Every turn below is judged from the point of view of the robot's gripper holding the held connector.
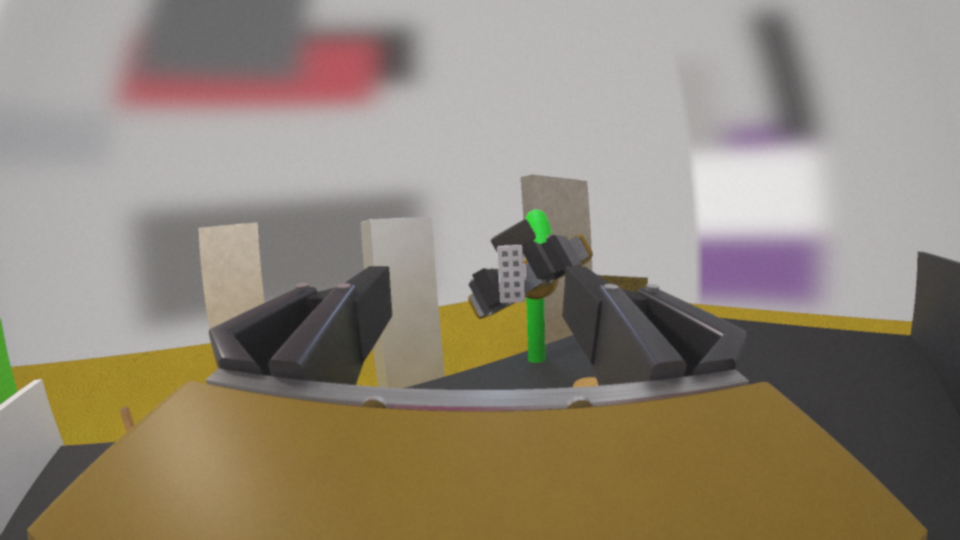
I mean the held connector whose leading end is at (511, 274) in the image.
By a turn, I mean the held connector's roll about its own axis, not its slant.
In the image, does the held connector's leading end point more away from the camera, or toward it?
Toward
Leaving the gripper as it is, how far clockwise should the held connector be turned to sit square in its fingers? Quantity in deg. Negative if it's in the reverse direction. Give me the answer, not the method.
26
